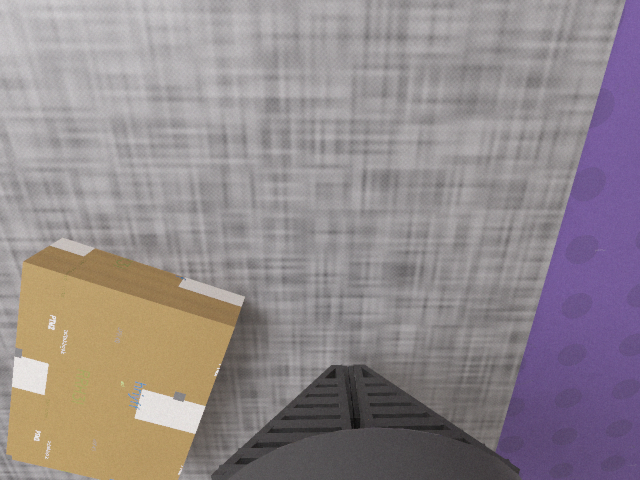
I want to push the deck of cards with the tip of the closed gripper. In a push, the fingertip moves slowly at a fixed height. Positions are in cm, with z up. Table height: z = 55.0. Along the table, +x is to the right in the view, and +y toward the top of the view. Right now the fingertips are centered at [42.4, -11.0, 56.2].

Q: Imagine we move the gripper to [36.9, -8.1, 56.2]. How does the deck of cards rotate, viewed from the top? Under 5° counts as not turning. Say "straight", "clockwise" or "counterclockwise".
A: counterclockwise
